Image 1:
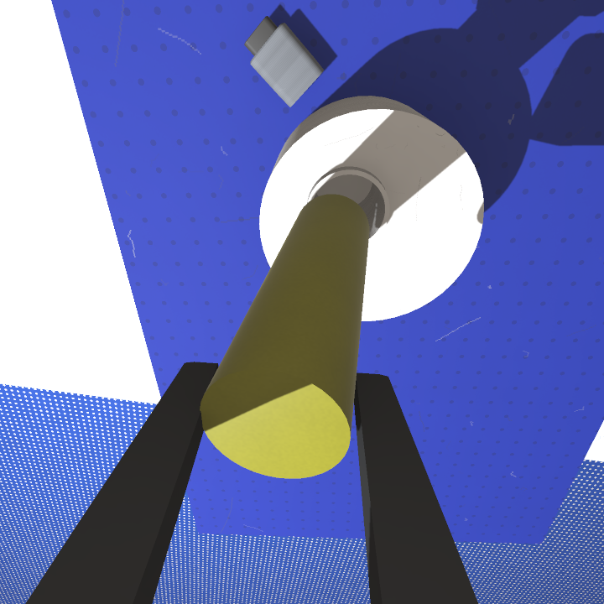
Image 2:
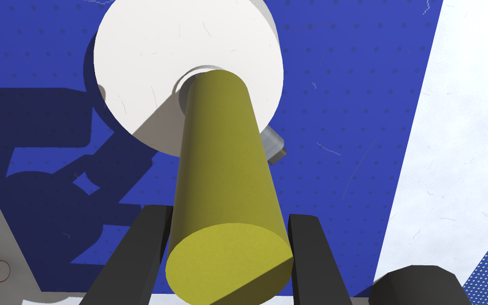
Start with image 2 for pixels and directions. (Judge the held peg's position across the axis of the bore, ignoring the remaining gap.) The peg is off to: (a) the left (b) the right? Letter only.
b
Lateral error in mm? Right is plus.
4.3 mm
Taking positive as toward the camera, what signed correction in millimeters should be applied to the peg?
-5.9 mm
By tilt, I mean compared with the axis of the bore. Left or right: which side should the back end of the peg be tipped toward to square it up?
Left
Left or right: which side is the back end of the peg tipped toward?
Right
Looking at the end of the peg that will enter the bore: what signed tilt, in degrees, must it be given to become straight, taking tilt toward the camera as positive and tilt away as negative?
2.4°
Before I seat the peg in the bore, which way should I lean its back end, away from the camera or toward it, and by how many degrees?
Away from the camera, by 2.4 degrees.
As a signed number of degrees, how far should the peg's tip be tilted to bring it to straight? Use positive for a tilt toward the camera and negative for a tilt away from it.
+2.4°
